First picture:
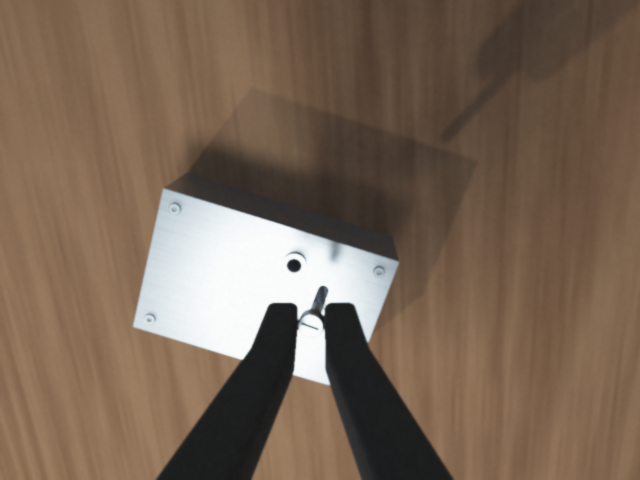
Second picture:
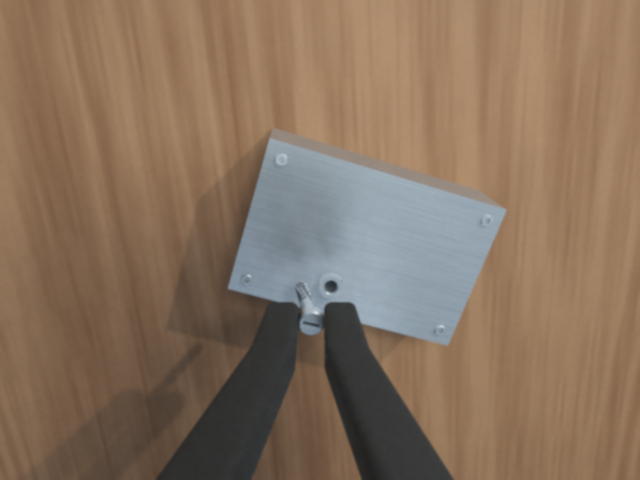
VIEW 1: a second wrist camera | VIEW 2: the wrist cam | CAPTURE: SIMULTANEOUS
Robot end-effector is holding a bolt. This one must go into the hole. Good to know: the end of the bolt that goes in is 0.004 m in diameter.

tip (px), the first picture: (323, 290)
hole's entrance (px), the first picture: (294, 265)
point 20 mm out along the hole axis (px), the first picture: (287, 289)
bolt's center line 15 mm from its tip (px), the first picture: (316, 309)
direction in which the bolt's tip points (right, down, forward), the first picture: [0.15, -0.31, 0.94]
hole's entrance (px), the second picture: (331, 287)
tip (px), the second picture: (301, 286)
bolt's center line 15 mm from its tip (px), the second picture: (306, 307)
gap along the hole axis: 10 mm
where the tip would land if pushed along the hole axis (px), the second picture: (300, 275)
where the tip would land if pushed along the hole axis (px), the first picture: (324, 279)

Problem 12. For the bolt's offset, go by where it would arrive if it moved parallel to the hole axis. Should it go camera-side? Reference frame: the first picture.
Yes.

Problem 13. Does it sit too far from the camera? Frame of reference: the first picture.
Yes.
